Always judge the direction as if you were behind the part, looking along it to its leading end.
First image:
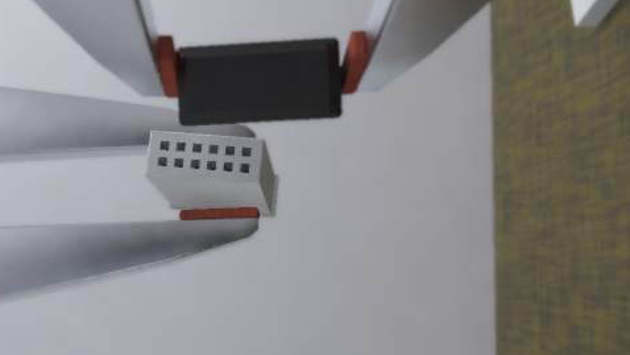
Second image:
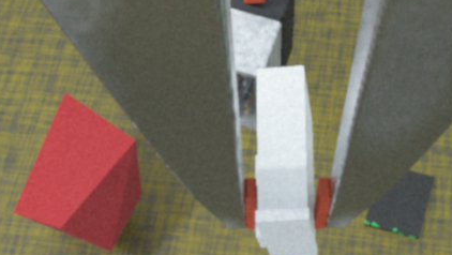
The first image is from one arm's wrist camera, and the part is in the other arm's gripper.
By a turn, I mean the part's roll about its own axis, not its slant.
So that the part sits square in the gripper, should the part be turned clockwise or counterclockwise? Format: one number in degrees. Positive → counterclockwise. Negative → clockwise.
-7.5

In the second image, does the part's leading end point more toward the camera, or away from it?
Away

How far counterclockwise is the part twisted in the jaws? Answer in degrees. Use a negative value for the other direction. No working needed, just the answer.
7.5
